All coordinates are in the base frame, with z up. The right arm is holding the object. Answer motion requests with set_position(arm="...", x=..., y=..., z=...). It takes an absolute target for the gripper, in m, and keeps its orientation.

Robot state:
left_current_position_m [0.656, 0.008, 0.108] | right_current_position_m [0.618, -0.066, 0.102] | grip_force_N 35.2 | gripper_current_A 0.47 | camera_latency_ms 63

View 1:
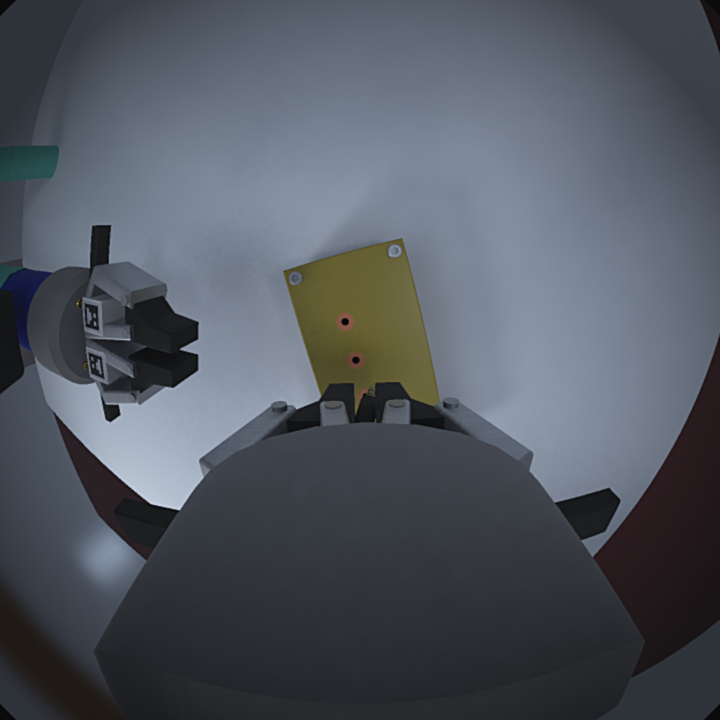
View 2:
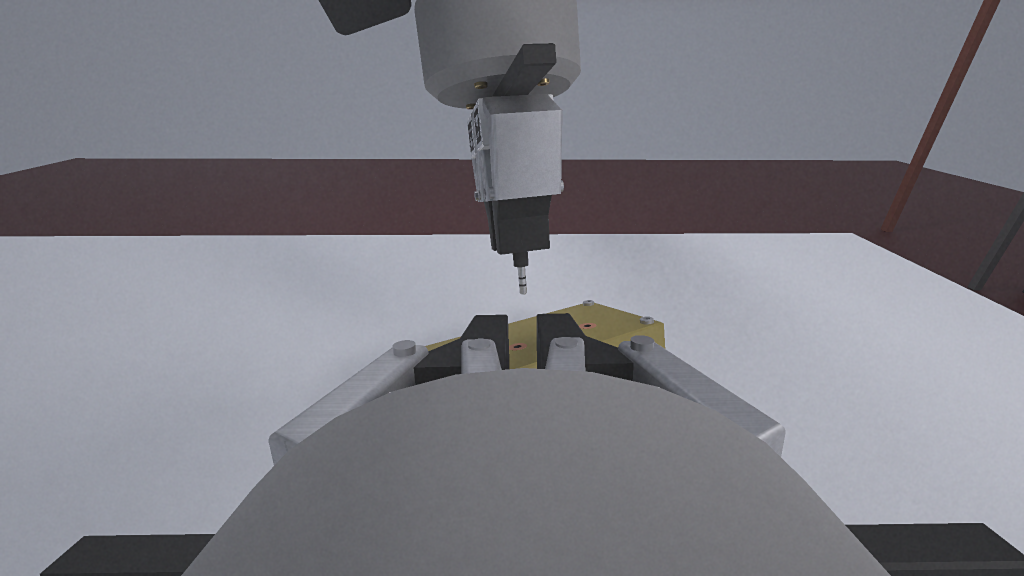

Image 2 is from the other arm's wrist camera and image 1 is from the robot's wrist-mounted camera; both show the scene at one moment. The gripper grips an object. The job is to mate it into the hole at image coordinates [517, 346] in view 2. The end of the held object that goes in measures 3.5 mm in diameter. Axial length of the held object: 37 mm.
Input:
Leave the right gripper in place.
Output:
set_position(arm="right", x=0.618, y=-0.066, z=0.102)
